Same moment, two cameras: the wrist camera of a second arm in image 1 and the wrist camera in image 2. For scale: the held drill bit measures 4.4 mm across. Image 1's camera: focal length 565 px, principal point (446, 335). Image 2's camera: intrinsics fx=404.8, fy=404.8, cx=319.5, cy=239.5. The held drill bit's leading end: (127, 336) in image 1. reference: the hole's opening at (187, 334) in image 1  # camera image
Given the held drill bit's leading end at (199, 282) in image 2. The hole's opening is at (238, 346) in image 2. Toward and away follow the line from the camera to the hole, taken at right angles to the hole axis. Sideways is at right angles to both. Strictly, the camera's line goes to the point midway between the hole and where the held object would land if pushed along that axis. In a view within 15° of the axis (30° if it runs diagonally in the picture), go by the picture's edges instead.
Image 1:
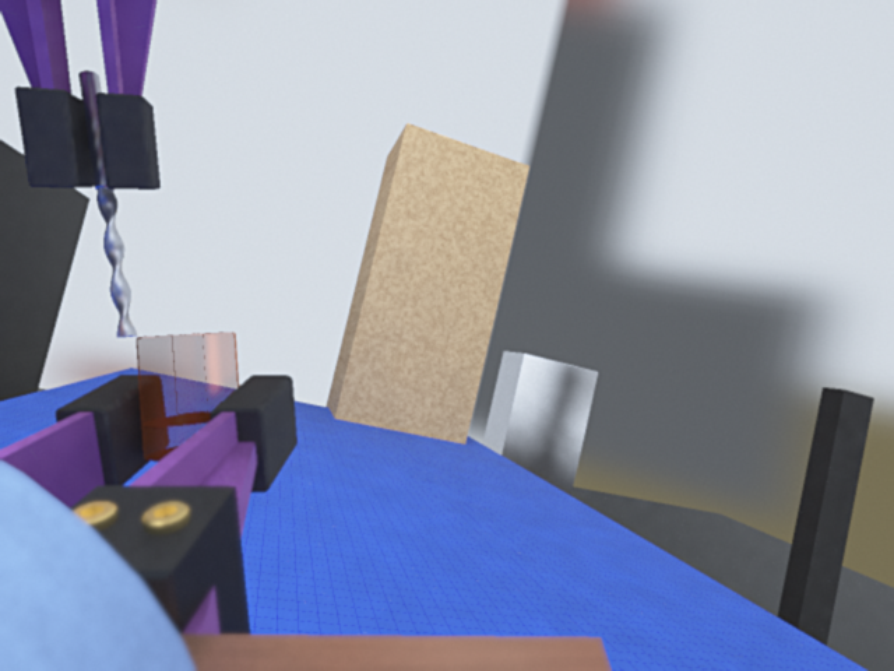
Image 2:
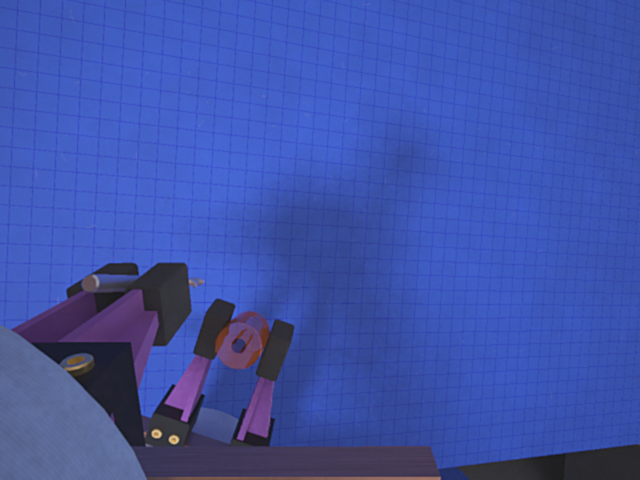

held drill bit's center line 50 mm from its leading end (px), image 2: (126, 283)

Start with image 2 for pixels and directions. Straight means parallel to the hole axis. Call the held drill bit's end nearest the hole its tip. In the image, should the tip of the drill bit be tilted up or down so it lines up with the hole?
up

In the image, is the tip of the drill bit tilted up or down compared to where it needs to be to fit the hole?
down
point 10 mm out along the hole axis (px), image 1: (184, 285)
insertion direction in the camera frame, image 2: [0.01, -0.02, 1.00]
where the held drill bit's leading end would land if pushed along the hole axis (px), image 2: (199, 282)

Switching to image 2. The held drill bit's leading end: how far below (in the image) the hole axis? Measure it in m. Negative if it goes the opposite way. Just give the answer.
-0.0251

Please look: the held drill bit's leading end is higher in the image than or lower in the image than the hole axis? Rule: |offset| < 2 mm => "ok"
higher

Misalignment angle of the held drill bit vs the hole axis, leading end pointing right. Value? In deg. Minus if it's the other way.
5.1
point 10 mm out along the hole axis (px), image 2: (232, 353)
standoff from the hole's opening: 0.0003 m
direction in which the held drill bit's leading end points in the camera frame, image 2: [0.10, 0.10, 0.99]
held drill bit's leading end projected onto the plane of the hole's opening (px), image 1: (127, 337)
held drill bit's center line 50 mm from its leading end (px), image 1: (97, 133)

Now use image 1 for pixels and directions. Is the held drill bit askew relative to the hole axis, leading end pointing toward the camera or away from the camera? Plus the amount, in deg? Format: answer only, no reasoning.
toward, 7.6°

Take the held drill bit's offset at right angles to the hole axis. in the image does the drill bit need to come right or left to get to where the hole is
right
